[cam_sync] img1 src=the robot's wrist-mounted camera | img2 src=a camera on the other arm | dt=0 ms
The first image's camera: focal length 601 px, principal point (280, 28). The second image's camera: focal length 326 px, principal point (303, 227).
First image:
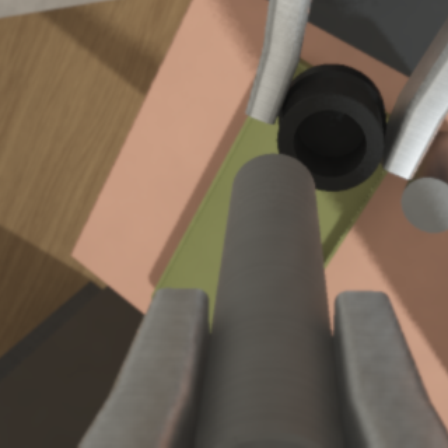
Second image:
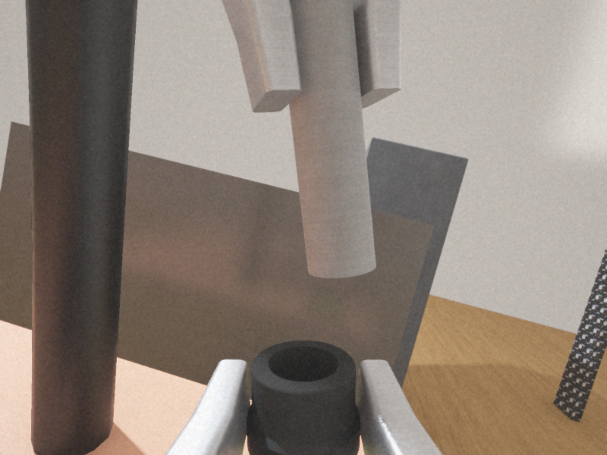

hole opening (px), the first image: (329, 144)
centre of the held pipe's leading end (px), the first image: (273, 191)
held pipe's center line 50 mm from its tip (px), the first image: (270, 357)
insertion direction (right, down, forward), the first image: [0.12, -0.24, 0.96]
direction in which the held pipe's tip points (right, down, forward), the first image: [0.00, -0.25, 0.97]
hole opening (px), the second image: (303, 362)
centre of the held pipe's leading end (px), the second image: (341, 268)
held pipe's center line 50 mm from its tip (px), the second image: (323, 91)
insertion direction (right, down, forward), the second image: [0.00, 1.00, 0.09]
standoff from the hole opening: 26.2 mm
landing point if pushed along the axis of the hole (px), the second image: (340, 354)
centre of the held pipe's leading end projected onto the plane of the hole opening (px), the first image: (285, 143)
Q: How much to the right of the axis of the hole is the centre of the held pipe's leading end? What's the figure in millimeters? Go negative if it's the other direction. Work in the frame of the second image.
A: 10.9
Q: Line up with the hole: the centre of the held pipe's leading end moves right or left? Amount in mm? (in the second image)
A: left, 10.9 mm
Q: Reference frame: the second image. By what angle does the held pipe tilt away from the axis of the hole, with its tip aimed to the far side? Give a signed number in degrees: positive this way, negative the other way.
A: 2.4
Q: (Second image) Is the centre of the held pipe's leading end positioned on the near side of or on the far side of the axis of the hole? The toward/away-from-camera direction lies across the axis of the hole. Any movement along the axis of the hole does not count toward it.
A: far side
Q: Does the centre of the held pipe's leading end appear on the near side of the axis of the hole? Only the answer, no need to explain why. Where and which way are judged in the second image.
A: no
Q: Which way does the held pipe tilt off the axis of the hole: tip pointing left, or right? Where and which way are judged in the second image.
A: right
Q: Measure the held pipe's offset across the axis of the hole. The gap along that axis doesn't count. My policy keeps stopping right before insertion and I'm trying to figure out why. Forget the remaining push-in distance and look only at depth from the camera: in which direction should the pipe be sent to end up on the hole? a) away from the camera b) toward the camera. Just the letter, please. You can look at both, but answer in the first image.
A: b
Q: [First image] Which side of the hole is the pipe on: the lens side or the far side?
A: the far side
